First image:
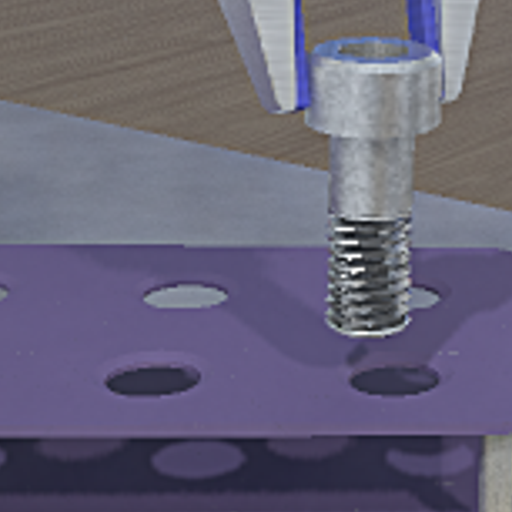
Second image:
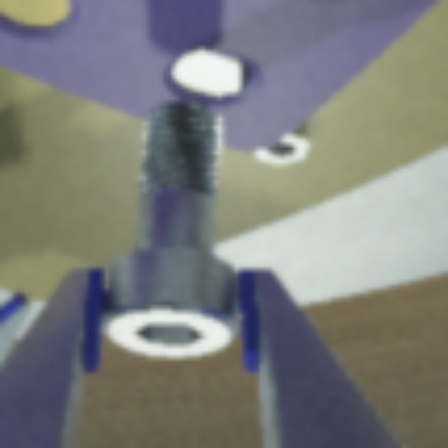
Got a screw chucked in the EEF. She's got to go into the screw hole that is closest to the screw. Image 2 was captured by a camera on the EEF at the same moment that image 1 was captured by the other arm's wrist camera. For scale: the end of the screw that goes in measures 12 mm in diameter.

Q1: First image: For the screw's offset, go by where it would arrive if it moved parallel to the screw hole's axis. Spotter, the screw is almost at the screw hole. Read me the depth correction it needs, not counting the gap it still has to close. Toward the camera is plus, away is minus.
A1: -2.4 mm
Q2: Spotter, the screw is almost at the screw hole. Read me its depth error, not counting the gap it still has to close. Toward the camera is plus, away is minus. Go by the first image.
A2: +2.4 mm
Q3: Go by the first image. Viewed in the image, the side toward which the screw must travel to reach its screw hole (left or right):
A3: Right
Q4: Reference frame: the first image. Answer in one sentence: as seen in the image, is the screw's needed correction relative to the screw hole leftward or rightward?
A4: Its needed correction is rightward.
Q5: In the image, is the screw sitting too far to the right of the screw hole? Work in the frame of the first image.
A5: No
